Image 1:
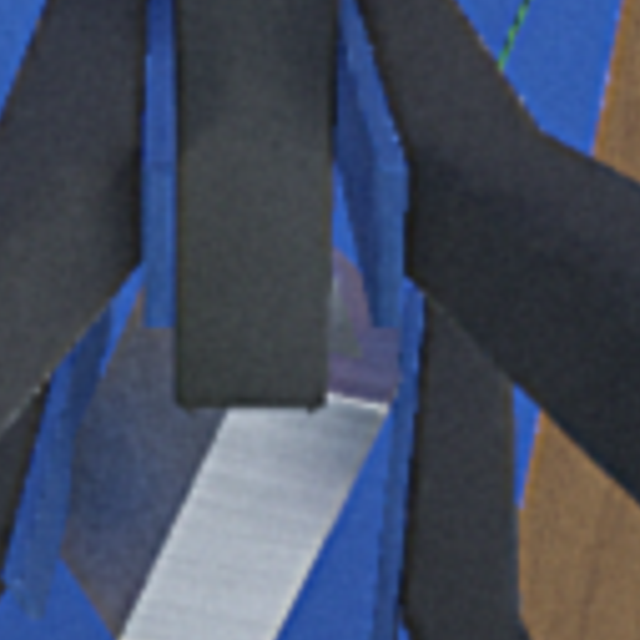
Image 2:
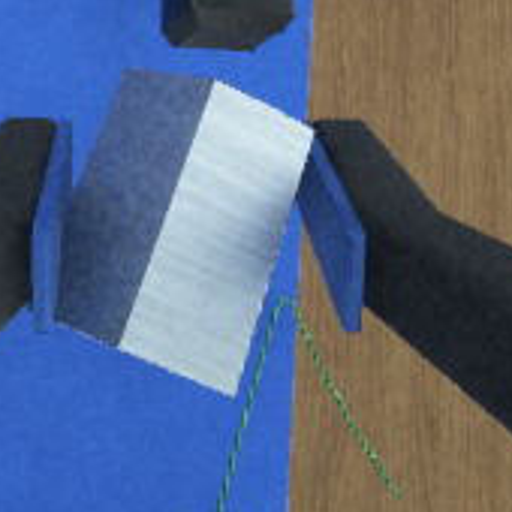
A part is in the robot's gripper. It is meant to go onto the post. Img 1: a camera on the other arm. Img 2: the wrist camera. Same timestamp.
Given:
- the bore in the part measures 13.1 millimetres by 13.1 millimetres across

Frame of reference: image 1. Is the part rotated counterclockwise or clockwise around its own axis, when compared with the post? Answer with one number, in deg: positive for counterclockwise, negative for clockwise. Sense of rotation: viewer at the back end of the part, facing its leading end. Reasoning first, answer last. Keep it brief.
Across its leading end, its midline runs from (159, 268) to (411, 327)
Matched to the post, that would run from (157, 254) to (416, 342)
So it's rolled about 9° clockwise
=> -9
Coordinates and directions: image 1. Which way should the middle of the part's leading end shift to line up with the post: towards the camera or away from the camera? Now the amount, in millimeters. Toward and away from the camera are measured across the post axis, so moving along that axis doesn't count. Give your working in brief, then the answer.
Image 1: leading end at (287, 298), post at (247, 374)
Image 2: leading end at (219, 113), post at (226, 40)
Let g be the gap along the axis, d the offset away from image 1's camera, and s the offset to the right in image 1
s ≈ 3.6 mm
In image 1 it looks -6.9 mm out along the axis: 0.79 g - 0.61 d + 0.01 s = -6.9
In image 2 it looks 9.8 mm out along the axis: 0.97 g + 0.25 d + 0.07 s = 9.8
Solving: g = 5.2 mm, d = 18.1 mm
=> 18.1 mm towards
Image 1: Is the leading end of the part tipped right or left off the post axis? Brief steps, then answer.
Leading end at (287, 298)
30 mm back along its center line: (176, 532)
If it were straight, that would be at (282, 552)
The difference has a component of 106.0 px left
At about 9.71 px/mm, that's 106.0 / 9.71 = 10.9 mm
Its back end leans asin(10.9 / 30) = 21° that way, so its leading end points right
=> Right
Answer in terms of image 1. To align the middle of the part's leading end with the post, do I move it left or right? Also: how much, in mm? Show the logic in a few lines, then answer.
Leading end at (287, 298), post at (247, 374)
Gap along the axis ≈ 5.2 mm
Pushed straight on, it lands at (288, 251)
Its miss has a component of 39.2 px right
Scale that way ≈ 10.96 px/mm
Offset = 39.2 / 10.96 = 3.6 mm
=> 3.6 mm left
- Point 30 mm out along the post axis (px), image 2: (235, 316)
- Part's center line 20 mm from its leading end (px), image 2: (167, 258)
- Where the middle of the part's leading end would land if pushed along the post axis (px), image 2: (218, 74)
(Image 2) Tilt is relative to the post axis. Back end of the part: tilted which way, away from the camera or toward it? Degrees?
Toward the camera, 6°
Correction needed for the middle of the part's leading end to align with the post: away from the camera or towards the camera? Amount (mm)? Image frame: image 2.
18.4 mm towards
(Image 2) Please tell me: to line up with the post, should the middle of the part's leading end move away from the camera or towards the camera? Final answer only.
Towards
